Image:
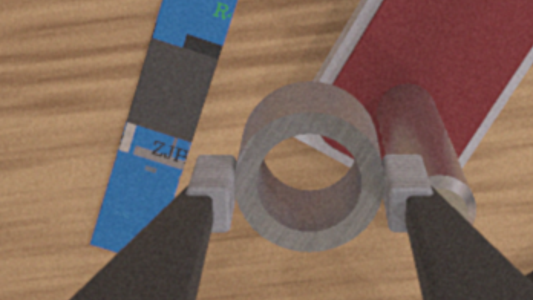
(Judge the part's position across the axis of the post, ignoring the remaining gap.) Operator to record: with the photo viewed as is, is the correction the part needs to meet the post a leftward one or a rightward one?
Rightward
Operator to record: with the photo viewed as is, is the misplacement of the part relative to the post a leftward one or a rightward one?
Leftward
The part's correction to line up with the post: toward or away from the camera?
Away
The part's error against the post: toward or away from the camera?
Toward
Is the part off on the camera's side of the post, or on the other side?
the camera's side
